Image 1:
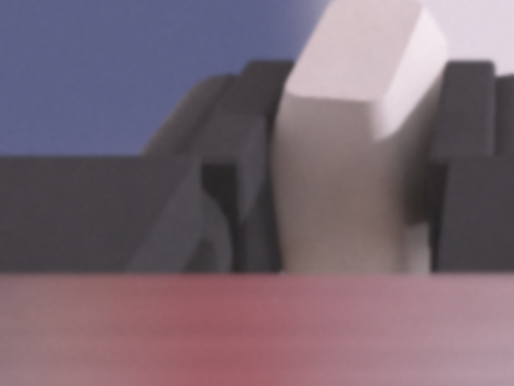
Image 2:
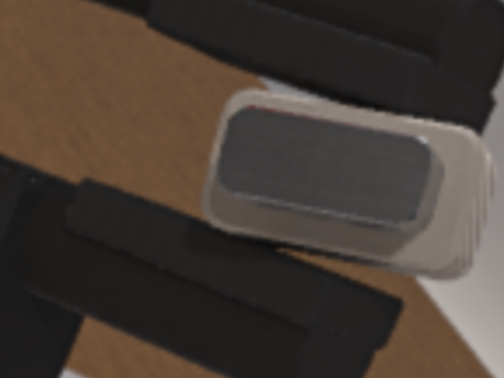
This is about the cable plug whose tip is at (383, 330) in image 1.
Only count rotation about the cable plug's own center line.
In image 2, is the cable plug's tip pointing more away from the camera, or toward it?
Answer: Toward

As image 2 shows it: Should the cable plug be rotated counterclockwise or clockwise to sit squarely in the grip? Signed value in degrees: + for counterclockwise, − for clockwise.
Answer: -9

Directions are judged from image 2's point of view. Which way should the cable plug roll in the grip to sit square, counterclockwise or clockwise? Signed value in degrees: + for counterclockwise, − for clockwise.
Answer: -9

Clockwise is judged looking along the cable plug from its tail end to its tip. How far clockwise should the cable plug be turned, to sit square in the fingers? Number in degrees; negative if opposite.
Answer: -9

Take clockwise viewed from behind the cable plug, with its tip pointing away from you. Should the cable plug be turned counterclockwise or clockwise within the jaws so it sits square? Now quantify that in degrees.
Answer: 9° counterclockwise
